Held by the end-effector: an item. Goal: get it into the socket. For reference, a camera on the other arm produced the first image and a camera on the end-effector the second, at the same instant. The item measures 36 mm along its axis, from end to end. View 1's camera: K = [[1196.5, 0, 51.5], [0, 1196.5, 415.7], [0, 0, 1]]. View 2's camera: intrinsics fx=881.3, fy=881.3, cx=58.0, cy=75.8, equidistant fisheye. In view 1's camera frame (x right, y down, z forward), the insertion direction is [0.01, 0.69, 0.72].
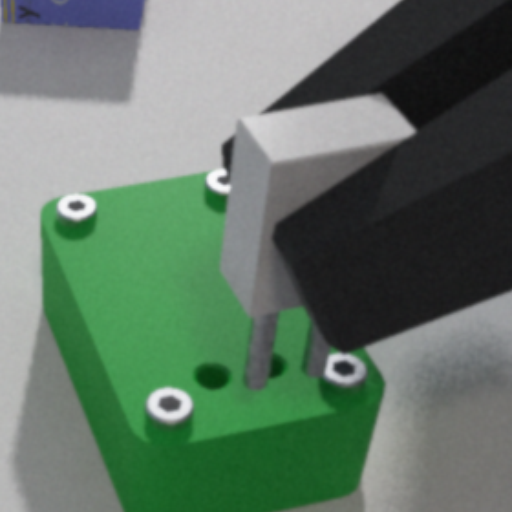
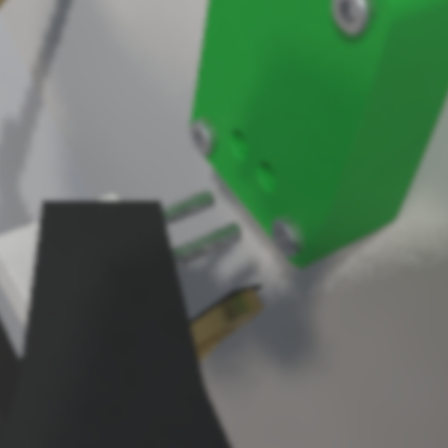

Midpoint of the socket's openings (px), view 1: (240, 370)
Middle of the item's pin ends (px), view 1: (284, 375)
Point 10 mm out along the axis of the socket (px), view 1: (248, 314)
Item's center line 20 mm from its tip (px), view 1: (306, 251)
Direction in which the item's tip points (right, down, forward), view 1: [0.01, 0.69, 0.72]
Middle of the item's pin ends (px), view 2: (223, 214)
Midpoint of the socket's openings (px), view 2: (252, 160)
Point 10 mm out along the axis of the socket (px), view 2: (199, 181)
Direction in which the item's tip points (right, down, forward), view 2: [0.90, -0.29, 0.33]
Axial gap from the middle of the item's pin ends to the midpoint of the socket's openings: 5.8 mm
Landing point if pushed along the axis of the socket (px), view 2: (252, 201)
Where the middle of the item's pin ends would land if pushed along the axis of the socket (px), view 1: (278, 407)
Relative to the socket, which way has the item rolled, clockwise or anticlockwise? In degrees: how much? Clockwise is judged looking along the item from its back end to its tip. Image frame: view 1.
Anticlockwise, 1.2 degrees
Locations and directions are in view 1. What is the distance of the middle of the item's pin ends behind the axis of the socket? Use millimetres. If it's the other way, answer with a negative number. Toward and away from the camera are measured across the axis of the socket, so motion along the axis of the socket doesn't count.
-5.8
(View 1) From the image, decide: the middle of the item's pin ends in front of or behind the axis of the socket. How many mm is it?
In front, 5.8 mm
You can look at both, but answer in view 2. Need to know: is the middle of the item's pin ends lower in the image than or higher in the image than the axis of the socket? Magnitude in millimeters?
Lower, 6.2 mm
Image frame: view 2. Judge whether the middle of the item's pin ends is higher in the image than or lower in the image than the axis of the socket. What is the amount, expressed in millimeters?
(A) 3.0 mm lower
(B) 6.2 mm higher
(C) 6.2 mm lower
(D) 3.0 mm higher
C
